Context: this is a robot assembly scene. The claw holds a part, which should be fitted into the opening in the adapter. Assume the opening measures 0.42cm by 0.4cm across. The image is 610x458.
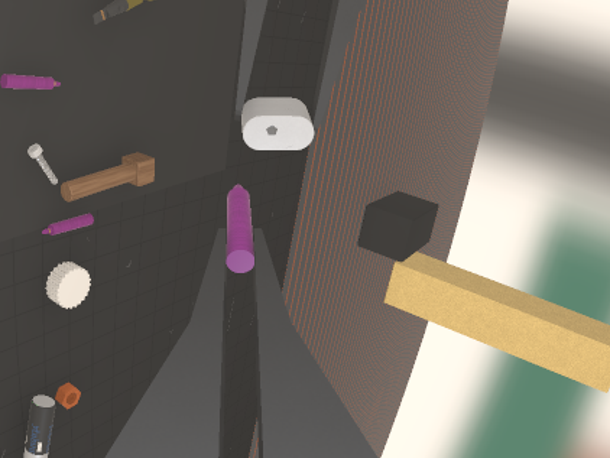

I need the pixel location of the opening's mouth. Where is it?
[271, 130]

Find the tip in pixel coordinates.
[238, 186]

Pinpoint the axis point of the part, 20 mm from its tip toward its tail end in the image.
[239, 215]

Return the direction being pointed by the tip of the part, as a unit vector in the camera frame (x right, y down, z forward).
[-0.04, -0.57, 0.82]

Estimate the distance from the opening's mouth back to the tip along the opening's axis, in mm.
4.8

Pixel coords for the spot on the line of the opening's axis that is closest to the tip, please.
[273, 136]

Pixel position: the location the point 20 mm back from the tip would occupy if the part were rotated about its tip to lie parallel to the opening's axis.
[239, 215]

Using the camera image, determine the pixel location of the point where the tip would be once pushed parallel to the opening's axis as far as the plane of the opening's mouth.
[237, 179]

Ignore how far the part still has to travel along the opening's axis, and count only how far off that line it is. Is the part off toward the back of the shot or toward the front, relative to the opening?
Toward the back

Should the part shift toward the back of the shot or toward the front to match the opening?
Toward the front

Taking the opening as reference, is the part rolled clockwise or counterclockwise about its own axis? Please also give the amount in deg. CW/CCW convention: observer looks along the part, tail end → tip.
Unclear from this view: probably between 18.0 degrees clockwise and 20.0 degrees counterclockwise. I'd look again from closer, or from another side.

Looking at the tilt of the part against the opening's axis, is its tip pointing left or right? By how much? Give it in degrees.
0.8 degrees right

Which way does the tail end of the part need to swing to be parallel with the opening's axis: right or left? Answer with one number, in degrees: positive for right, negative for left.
0.8
